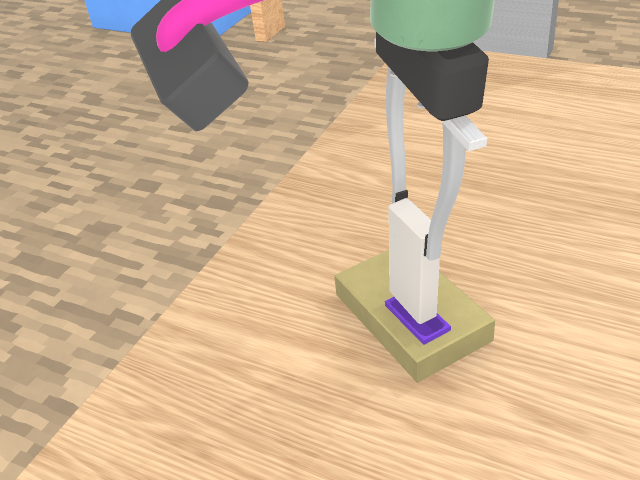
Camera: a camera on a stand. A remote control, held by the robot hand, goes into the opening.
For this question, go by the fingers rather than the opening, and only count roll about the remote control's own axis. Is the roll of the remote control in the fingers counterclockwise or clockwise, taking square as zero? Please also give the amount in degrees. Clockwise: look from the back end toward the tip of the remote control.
8° counterclockwise
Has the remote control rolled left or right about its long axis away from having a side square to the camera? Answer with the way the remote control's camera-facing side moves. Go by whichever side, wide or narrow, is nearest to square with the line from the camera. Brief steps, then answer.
Across its tip, its midline runs from (404, 307) to (420, 299)
Square to the camera, that would run from (402, 302) to (422, 303)
So it's rolled about 35° right
Final answer: Right
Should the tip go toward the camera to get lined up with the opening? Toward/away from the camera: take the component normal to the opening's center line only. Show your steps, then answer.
Tip at (412, 303), opening at (416, 312)
Gap along the axis ≈ 4.3 mm
Pushed straight in, it lands at (412, 307)
Its miss has a component of 5.5 px away from the camera
Scale that way ≈ 0.99 px/mm
Offset = 5.5 / 0.99 = 5.6 mm
Final answer: Yes
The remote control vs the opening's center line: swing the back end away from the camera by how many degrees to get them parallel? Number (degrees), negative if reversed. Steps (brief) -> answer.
If it were straight, the remote control would be seen about 45° from end-on
It's seen about 42° from end-on
Its back end leans 45 - 42 = 3° toward the camera, so its tip points away from the camera
Final answer: 3
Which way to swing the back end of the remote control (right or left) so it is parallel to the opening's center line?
Left
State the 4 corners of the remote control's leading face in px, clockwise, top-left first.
(389, 290), (405, 283), (436, 316), (419, 324)
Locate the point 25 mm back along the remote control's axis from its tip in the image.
(413, 279)
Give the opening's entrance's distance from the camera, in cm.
52.3 cm
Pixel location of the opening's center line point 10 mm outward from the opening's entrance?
(416, 302)
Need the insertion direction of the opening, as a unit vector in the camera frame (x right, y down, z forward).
[0.10, 0.77, 0.63]
